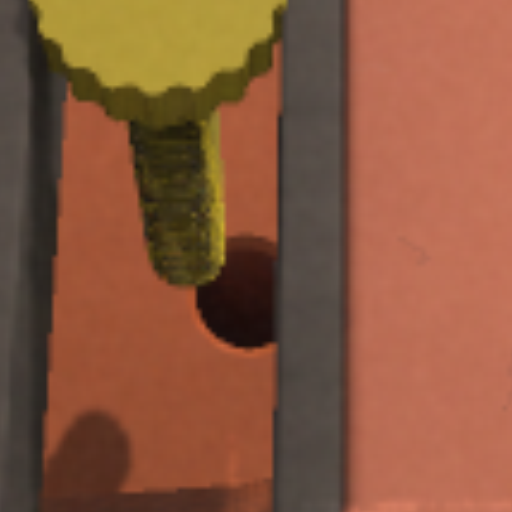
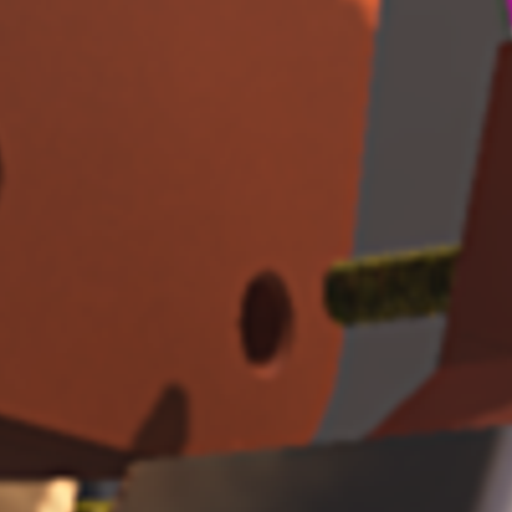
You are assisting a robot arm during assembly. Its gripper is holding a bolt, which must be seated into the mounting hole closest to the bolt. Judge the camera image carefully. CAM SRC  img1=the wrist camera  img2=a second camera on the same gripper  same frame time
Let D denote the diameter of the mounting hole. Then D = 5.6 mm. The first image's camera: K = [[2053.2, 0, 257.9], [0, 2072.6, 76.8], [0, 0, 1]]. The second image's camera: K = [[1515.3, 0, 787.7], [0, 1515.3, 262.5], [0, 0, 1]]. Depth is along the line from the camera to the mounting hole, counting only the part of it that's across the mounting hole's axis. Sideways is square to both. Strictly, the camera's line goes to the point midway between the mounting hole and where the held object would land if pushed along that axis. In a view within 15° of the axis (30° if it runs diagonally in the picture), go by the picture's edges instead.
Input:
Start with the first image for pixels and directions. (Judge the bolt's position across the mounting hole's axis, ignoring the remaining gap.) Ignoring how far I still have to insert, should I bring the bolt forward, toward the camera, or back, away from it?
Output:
I should bring it back.
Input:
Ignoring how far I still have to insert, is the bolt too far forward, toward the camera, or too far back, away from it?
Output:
It's too far forward.
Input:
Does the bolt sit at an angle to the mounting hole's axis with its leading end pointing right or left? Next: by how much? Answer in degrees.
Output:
right, 10°
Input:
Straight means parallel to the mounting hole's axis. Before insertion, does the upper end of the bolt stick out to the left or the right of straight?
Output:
left
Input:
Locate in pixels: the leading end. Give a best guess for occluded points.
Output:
(186,252)
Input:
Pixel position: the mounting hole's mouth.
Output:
(248,295)
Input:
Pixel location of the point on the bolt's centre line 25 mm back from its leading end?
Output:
(164,40)
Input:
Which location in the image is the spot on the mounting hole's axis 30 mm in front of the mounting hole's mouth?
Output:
(376,84)
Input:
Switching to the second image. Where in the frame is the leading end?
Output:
(340,295)
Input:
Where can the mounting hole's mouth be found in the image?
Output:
(267,323)
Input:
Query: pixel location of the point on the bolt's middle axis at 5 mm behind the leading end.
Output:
(413,285)
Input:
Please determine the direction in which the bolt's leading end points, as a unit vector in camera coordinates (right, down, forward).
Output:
[-0.94, 0.12, 0.32]
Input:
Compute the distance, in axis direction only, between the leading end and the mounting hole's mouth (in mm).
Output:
7 mm
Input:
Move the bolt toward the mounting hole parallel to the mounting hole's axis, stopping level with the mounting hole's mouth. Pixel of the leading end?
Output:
(232,298)
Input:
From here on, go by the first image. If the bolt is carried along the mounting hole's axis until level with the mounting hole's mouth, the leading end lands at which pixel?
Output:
(168,291)
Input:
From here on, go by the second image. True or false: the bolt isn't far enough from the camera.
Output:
True
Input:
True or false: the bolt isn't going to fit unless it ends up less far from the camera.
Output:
False
